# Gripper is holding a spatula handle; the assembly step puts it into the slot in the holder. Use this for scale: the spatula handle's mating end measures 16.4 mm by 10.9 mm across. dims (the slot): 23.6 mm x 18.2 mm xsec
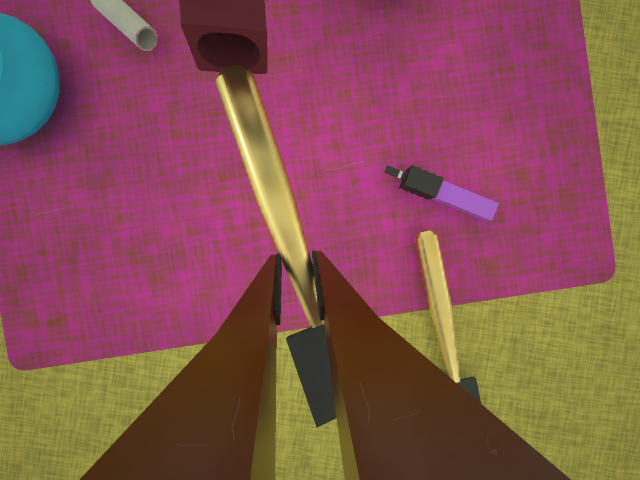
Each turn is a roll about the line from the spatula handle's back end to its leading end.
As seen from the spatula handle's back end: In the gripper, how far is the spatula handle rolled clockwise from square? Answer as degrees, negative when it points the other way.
6
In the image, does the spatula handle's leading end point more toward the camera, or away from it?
Away
